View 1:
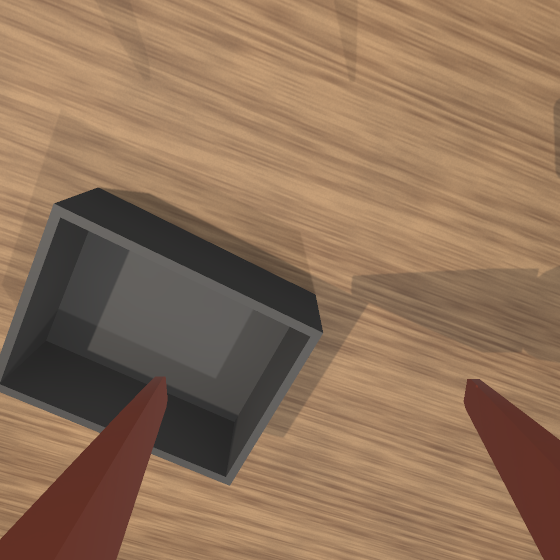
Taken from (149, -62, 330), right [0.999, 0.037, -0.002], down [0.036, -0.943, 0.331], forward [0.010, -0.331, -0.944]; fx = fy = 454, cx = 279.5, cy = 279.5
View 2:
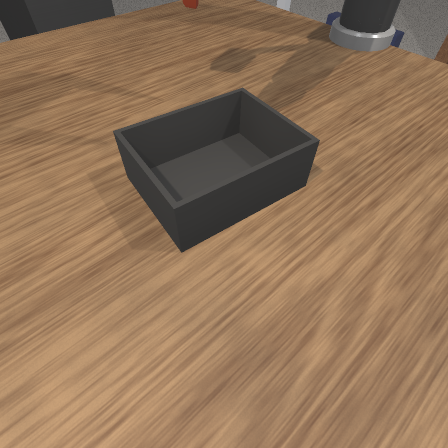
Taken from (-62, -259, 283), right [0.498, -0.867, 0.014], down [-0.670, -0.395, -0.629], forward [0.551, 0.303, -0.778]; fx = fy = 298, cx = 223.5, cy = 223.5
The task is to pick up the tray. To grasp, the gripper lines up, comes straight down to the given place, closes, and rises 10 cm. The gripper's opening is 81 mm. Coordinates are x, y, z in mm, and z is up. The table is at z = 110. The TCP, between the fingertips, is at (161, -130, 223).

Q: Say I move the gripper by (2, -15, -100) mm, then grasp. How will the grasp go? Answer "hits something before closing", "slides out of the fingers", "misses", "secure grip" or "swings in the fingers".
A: secure grip

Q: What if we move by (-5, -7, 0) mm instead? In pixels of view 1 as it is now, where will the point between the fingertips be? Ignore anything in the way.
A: (297, 409)

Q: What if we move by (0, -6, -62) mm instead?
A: (304, 315)

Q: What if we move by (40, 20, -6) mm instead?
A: (464, 318)

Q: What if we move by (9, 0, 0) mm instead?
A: (349, 390)
